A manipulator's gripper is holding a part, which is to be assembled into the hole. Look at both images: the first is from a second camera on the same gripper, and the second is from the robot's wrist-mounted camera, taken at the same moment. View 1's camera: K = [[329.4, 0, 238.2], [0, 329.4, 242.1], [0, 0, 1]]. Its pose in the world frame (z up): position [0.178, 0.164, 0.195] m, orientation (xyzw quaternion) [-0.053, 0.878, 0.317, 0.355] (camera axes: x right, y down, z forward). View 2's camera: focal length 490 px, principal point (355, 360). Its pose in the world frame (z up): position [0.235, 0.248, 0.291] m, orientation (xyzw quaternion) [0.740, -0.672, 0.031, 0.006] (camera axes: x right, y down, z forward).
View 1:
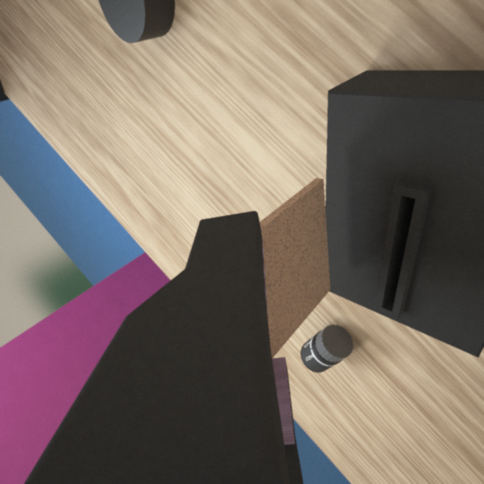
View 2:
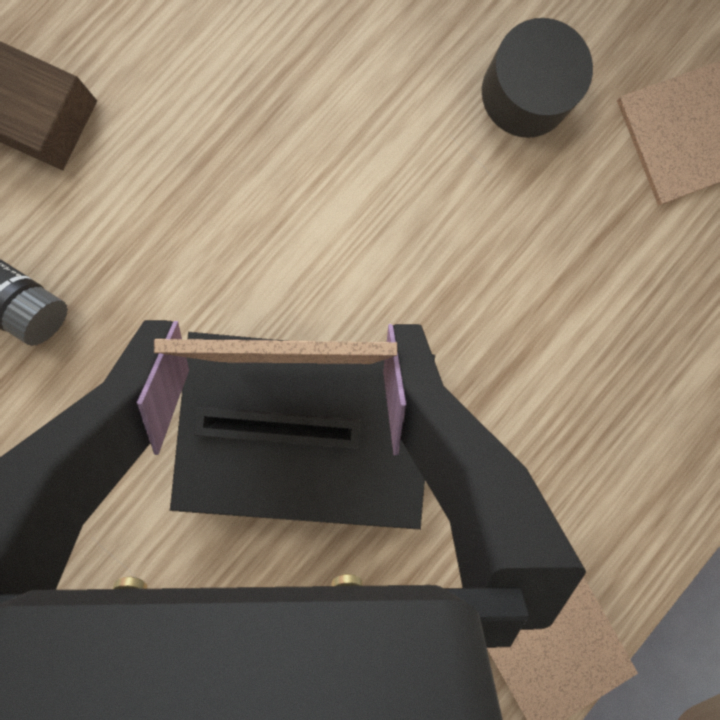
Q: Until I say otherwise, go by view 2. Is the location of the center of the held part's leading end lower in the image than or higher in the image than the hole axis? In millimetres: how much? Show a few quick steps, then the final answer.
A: Leading end at (296, 358), hole at (277, 428)
Gap along the axis ≈ 9.3 mm
Pushed straight in, it lands at (298, 359)
Its miss has a component of 68.6 px toward the top of the picture
Scale that way ≈ 2.25 px/mm
Offset = 68.6 / 2.25 = 30.5 mm
Answer: Higher, 30.5 mm
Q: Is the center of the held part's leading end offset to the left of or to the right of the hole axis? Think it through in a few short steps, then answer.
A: Leading end at (296, 358), hole at (277, 428)
Gap along the axis ≈ 9.3 mm
Pushed straight in, it lands at (298, 359)
Its miss has a component of 19.9 px right
Scale that way ≈ 2.26 px/mm
Offset = 19.9 / 2.26 = 8.8 mm
Answer: Right
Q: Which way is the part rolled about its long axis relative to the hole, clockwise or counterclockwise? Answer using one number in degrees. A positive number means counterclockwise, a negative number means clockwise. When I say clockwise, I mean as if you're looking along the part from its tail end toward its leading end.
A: +5
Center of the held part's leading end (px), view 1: (324, 239)
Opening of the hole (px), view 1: (396, 260)
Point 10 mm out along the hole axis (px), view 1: (387, 273)
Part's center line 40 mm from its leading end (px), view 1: (274, 289)
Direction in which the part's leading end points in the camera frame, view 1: [0.66, -0.52, 0.55]
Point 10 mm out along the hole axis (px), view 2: (275, 430)
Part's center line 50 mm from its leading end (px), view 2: (286, 353)
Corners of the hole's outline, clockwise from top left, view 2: (203, 416), (351, 428), (350, 440), (202, 428)
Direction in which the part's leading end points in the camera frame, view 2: [-0.05, 0.03, 1.00]
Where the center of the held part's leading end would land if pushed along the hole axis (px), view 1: (333, 229)
